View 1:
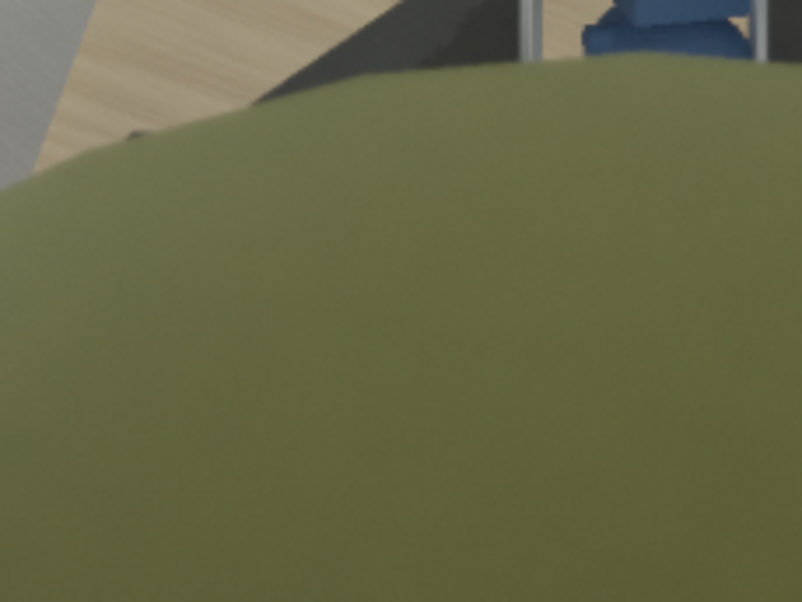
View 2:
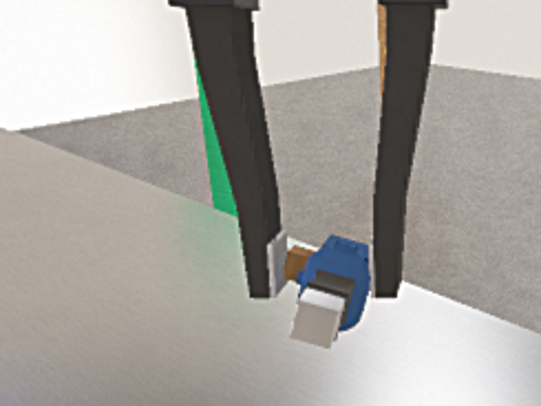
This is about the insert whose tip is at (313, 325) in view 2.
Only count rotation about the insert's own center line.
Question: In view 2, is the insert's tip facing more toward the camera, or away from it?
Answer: toward
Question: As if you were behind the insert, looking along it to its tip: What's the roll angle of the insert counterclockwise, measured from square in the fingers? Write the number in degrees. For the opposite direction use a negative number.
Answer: 16
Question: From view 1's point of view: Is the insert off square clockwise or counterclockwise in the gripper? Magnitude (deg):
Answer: counterclockwise, 16 degrees
